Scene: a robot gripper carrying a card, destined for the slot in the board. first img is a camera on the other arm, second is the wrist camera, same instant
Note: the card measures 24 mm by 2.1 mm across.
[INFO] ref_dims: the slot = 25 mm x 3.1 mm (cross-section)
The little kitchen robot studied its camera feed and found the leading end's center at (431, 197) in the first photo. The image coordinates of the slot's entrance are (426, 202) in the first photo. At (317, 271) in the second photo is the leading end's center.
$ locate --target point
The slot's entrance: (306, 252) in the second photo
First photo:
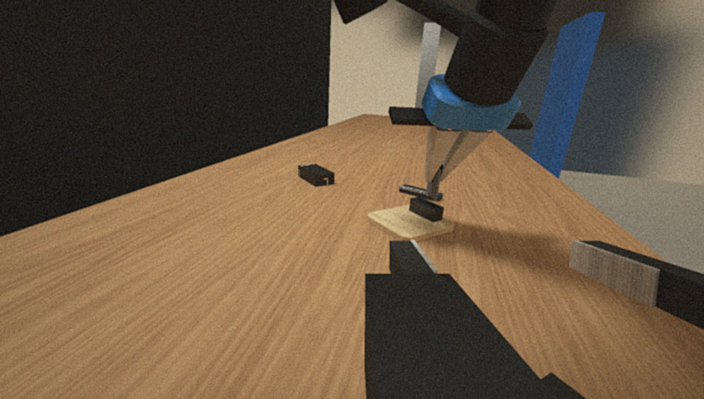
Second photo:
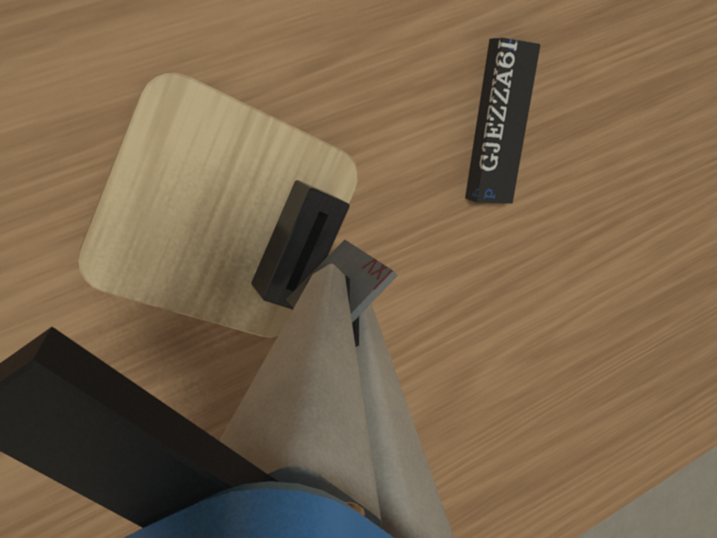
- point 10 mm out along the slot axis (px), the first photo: (427, 193)
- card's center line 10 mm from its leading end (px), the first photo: (432, 187)
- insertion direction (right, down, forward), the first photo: [-0.05, 0.94, 0.34]
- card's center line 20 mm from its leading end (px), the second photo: (342, 293)
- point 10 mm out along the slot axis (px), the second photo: (318, 261)
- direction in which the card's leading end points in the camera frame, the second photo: [-0.39, -0.28, 0.88]
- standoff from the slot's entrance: 6.9 mm
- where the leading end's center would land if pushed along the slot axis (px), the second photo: (309, 264)
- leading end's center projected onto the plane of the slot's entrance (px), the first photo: (430, 203)
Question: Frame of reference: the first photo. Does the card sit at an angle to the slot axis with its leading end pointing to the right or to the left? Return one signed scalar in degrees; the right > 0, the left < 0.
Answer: 1.4
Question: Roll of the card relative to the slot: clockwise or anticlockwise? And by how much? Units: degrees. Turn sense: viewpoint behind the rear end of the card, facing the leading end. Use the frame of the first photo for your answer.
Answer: clockwise, 22.6°
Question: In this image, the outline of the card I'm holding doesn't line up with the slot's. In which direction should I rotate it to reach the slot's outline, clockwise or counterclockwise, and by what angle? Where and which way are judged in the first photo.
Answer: Counterclockwise, 22.6°.
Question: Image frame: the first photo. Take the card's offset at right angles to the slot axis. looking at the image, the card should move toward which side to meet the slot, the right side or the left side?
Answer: the left side
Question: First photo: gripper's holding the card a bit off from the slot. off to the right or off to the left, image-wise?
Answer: to the right
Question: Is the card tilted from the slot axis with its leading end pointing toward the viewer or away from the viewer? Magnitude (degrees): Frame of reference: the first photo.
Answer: away, 0.5°
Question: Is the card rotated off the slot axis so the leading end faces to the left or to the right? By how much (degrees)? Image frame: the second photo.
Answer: right, 0.9°
